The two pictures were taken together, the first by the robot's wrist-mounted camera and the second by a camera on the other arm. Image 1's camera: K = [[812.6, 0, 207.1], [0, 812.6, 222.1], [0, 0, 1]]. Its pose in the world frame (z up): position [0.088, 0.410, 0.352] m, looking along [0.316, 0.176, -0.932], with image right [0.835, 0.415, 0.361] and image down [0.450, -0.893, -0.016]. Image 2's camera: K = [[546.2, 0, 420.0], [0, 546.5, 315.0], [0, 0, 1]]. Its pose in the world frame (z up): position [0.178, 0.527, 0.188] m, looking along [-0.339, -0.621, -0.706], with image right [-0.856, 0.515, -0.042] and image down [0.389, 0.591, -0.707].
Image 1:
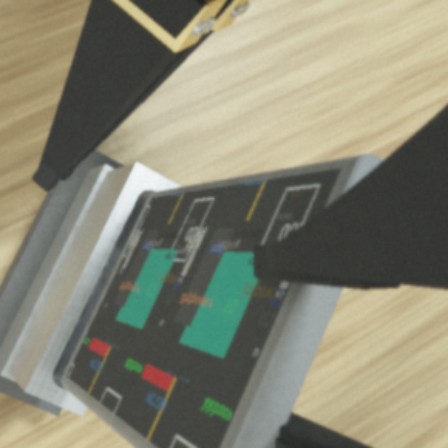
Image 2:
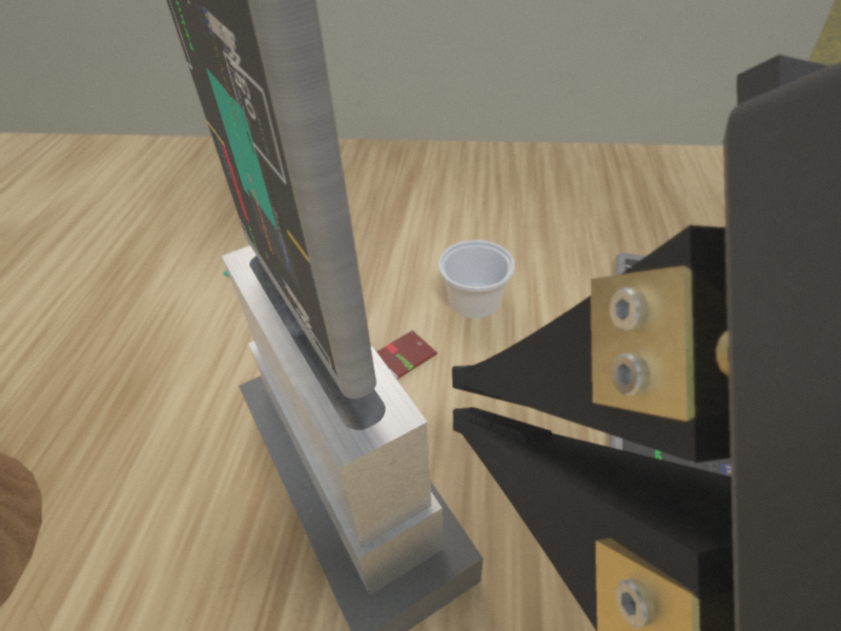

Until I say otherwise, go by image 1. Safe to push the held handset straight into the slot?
Yes. It's lined up and straight, so push it straight in.
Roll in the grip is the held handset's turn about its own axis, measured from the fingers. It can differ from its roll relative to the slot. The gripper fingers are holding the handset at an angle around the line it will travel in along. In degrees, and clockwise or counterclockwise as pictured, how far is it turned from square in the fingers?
27.2 degrees, clockwise
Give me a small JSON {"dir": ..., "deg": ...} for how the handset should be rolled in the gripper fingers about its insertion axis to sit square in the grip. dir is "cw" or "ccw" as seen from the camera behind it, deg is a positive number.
{"dir": "ccw", "deg": 27.2}
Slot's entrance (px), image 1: (110, 287)
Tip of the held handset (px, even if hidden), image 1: (116, 289)
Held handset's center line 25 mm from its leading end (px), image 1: (138, 294)
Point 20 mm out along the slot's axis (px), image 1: (126, 291)
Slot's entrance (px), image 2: (308, 325)
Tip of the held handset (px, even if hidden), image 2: (302, 300)
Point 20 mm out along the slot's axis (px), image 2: (292, 266)
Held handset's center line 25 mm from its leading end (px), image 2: (279, 216)
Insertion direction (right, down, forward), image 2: [0.04, 0.71, 0.71]
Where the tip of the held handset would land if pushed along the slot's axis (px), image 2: (308, 325)
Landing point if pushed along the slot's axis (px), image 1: (109, 287)
